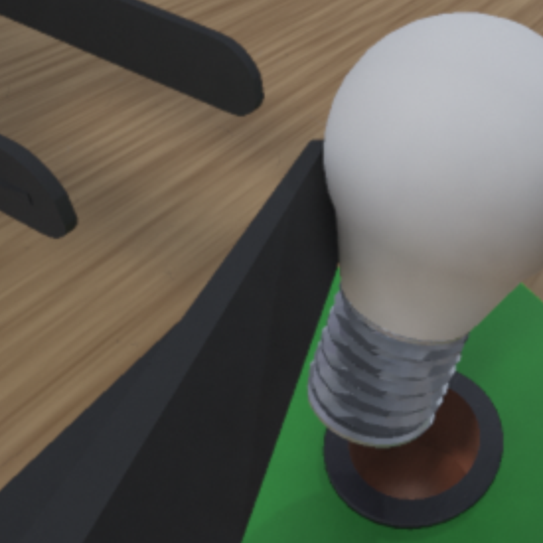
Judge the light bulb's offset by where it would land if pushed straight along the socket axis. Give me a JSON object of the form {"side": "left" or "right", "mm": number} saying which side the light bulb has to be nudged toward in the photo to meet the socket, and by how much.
{"side": "right", "mm": 8.7}
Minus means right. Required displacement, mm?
-8.7 mm
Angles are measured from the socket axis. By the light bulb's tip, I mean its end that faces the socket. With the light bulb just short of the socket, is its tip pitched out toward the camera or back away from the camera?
Out toward the camera
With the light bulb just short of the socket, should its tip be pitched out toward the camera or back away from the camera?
Back away from the camera
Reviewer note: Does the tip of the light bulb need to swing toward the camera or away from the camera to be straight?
The tip needs to swing 11° away from the camera.
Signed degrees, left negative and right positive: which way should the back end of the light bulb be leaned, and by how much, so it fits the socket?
-18°
